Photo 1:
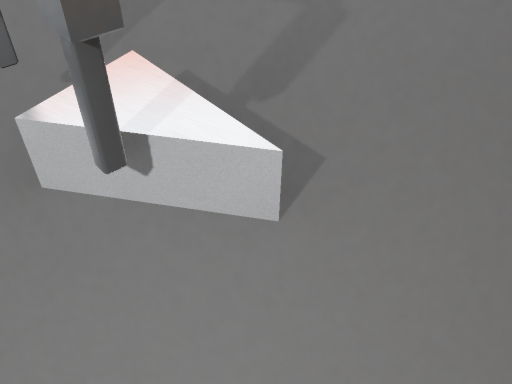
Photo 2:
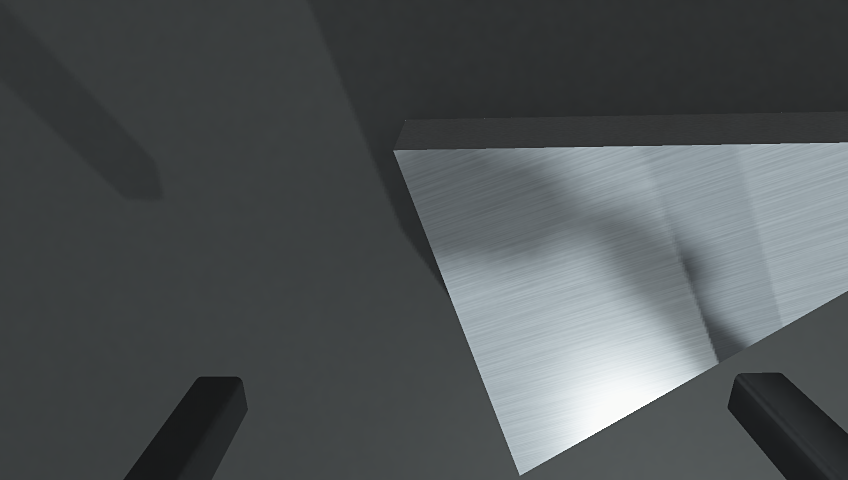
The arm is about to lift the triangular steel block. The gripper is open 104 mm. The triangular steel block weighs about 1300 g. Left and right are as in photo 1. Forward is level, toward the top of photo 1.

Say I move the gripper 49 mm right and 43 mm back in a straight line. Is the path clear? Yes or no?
No
